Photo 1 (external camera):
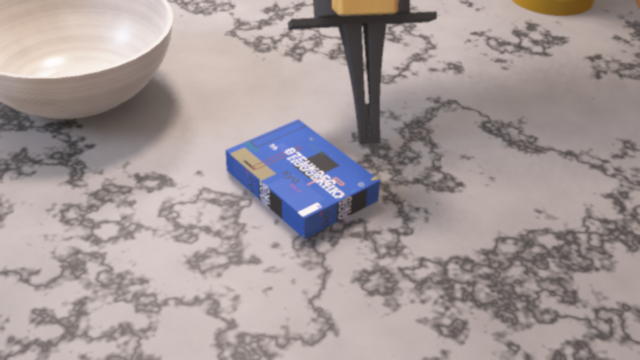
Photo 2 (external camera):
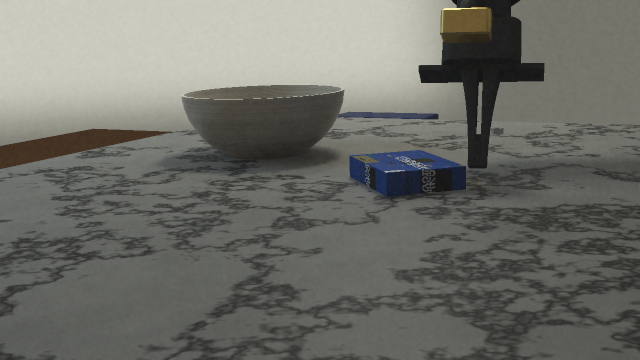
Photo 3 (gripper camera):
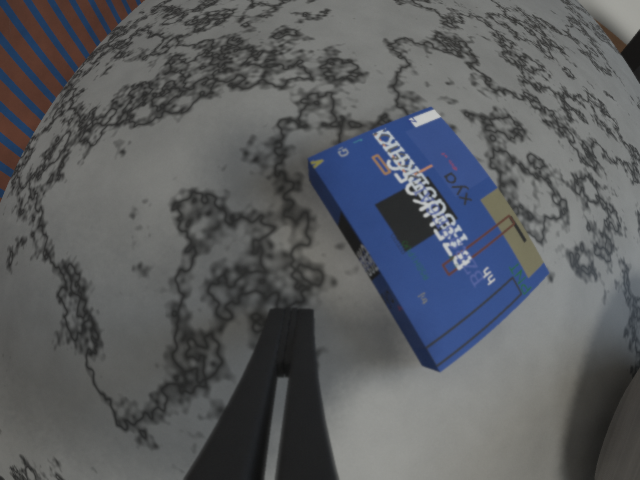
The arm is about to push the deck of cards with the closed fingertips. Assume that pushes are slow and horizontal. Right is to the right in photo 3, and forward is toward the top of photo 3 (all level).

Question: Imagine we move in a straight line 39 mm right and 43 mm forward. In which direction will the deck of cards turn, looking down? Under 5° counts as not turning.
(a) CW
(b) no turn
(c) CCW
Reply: a

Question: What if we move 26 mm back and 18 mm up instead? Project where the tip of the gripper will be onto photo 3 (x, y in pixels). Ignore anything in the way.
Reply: [286, 390]

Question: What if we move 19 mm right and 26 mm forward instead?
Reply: [340, 249]

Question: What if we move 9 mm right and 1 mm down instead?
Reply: [317, 314]
